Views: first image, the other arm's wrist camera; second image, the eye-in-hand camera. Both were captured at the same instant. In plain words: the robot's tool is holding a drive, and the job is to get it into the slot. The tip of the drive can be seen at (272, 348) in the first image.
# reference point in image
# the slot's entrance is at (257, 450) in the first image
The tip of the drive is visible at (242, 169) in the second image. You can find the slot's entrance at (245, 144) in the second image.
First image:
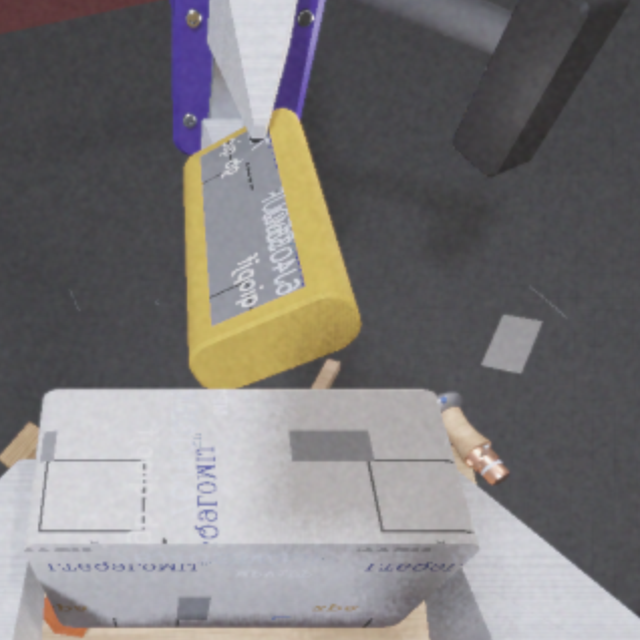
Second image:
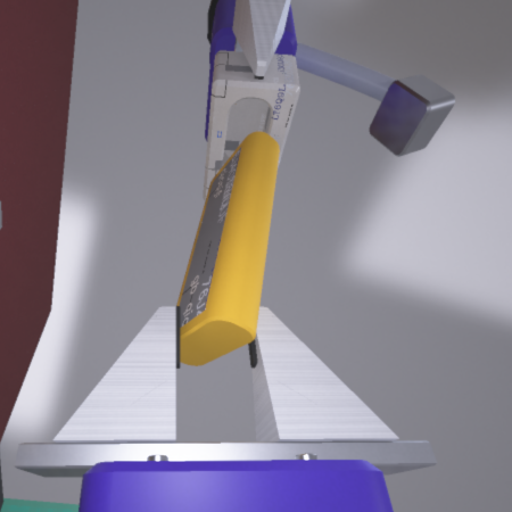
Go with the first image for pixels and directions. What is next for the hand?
Swing the drive's back end 7° toward the viewer, pivoting on its tip. Roll it 28° anticlockwise, as seen from its back end. Shift the drive 5.6 mm to the left and 3.4 mm toward the viewer. Then slide it straight in.
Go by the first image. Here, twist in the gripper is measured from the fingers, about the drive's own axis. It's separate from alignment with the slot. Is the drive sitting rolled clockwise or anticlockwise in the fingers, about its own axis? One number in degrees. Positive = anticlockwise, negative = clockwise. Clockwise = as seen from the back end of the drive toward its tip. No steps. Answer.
-29
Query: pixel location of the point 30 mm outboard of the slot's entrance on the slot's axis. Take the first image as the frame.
(246, 340)
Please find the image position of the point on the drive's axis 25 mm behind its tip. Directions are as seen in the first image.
(262, 284)
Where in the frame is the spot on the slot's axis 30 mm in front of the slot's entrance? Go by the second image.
(244, 181)
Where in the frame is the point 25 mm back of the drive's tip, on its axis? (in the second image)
(235, 204)
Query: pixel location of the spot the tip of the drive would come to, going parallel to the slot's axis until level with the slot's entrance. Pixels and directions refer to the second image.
(242, 132)
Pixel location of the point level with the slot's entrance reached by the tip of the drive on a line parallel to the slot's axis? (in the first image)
(285, 456)
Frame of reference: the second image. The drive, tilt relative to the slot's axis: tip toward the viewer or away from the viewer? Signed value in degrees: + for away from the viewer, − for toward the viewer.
+1
